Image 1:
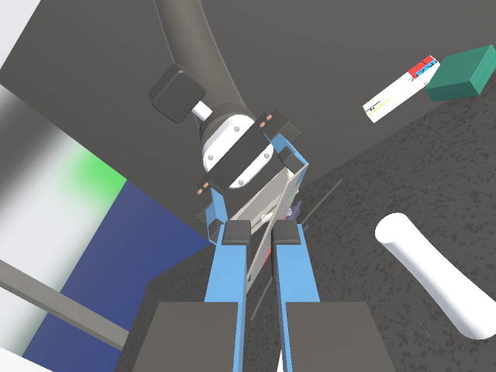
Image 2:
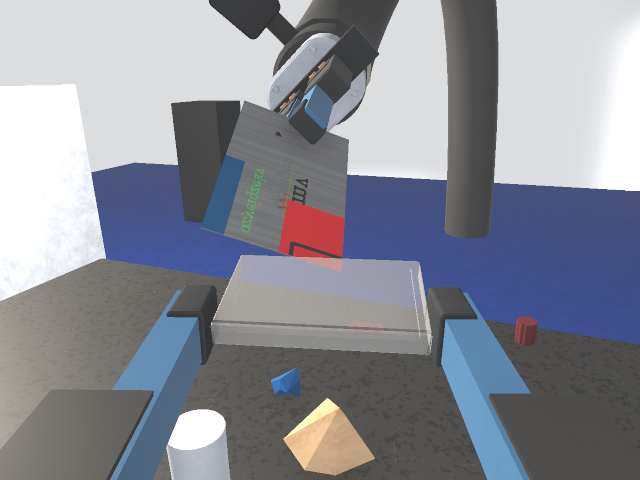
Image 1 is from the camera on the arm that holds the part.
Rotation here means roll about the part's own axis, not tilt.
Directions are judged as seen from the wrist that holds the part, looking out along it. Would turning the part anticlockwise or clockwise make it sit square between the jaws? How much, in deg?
Anticlockwise, 23.0°
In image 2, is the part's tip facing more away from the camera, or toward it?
Toward
